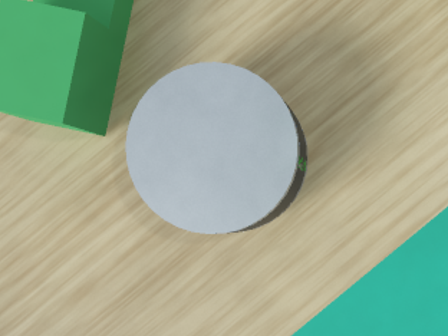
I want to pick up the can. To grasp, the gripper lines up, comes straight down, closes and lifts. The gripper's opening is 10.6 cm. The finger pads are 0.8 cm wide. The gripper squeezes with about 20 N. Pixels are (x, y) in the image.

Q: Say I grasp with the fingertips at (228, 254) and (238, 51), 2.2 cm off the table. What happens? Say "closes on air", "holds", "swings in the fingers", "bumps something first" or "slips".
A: holds
